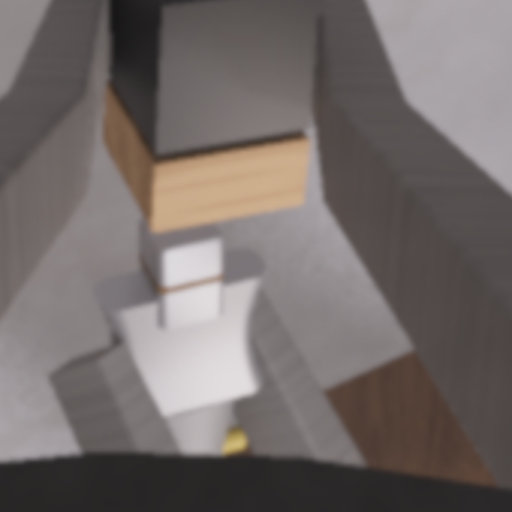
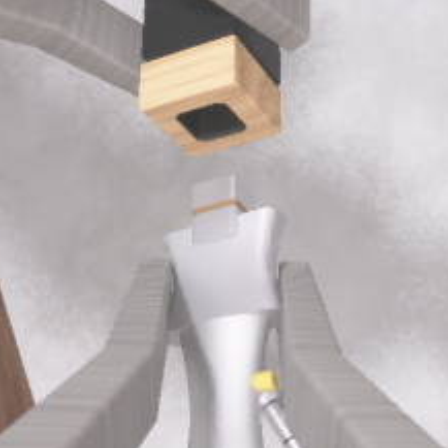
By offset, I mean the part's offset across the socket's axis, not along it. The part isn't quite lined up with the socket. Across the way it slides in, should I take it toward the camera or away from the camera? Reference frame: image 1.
toward
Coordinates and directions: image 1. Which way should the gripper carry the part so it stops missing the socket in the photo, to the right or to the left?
It should carry it to the right.
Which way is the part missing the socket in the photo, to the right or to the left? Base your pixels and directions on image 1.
It's missing it to the left.
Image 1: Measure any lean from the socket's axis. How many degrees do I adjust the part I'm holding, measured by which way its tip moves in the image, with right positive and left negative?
3°
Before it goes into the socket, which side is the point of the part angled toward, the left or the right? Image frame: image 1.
It's angled toward the left.
